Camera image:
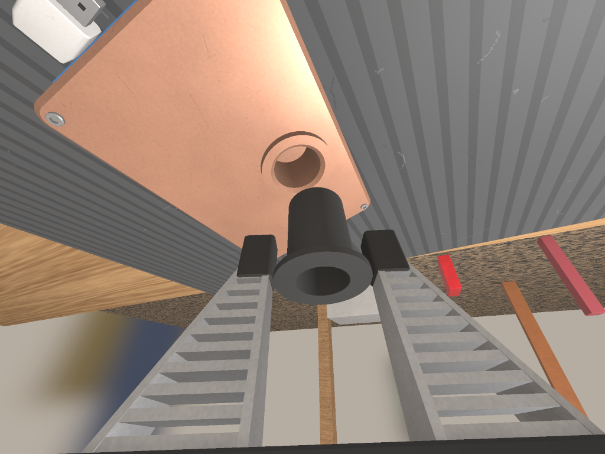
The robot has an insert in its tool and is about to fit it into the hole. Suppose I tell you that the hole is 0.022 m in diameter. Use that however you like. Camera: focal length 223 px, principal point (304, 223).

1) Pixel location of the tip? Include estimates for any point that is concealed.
(315, 209)
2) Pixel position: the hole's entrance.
(298, 170)
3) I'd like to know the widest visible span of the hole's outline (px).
48 px
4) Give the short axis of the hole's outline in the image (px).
40 px
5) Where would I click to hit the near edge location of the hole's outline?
(290, 150)
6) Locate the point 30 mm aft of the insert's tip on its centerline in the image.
(322, 279)
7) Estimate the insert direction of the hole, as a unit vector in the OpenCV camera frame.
[-0.25, -0.71, 0.66]
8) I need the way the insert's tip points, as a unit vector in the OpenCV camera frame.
[-0.03, -0.70, 0.71]
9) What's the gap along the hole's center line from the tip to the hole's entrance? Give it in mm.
26.8 mm
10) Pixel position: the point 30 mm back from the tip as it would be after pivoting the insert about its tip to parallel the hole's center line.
(345, 279)
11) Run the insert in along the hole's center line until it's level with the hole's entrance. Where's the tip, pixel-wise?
(298, 169)
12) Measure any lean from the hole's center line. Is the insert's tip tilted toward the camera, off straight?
No.
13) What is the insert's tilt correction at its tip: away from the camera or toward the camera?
The tip needs 7° toward the camera.
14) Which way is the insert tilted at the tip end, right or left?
Right
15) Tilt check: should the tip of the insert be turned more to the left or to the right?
left
